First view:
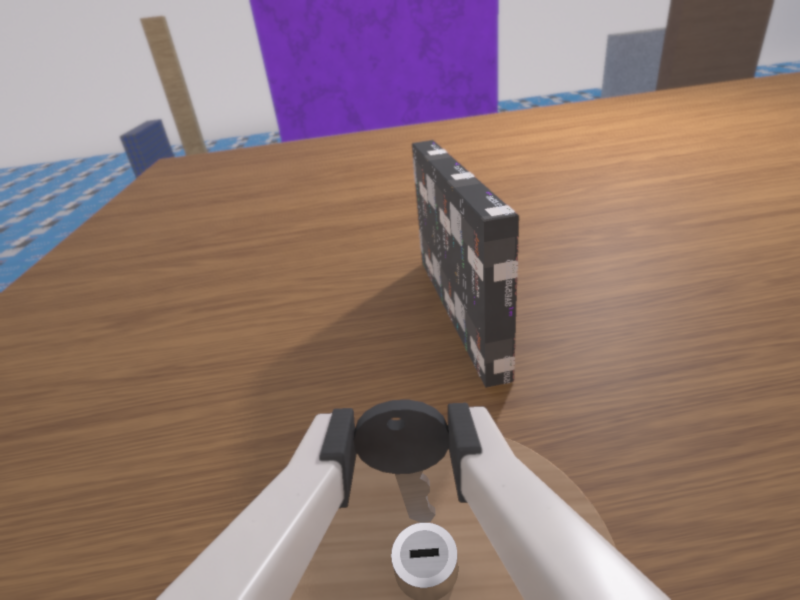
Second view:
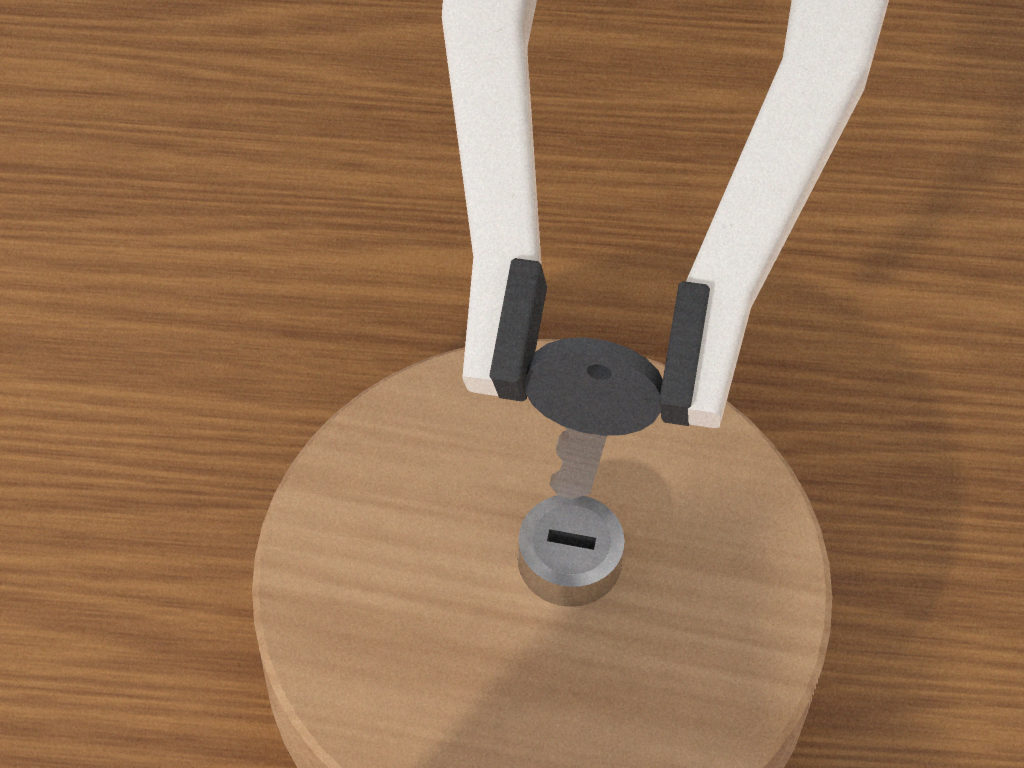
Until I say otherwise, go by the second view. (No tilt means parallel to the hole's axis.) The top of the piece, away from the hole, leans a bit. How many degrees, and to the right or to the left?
6° to the right
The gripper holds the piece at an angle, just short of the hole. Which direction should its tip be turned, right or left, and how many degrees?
Right, 6 degrees
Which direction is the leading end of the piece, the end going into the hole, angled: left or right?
left
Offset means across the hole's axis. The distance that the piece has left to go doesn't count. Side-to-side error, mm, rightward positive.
-2 mm
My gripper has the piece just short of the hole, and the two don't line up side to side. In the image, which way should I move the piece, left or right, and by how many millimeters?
Right, 2 mm
